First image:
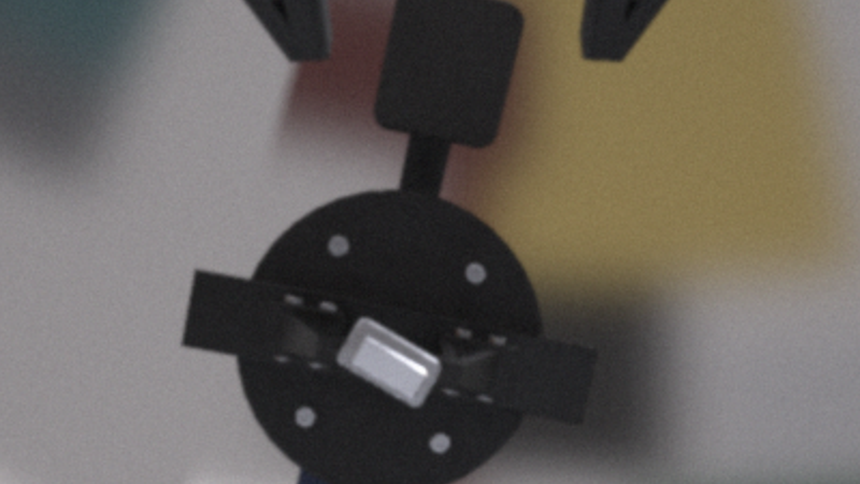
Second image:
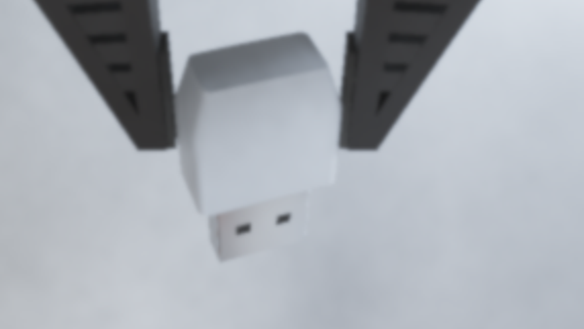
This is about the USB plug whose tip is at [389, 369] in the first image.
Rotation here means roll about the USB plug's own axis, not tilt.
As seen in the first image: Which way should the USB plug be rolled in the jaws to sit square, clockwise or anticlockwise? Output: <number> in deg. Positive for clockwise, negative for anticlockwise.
-19
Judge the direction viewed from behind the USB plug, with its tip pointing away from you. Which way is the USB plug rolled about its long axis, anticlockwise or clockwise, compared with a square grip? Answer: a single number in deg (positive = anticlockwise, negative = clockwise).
19
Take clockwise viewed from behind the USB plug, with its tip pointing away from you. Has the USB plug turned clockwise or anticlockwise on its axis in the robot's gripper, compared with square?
Anticlockwise
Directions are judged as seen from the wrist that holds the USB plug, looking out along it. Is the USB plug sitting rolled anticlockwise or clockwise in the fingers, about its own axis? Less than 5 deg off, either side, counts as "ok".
Anticlockwise
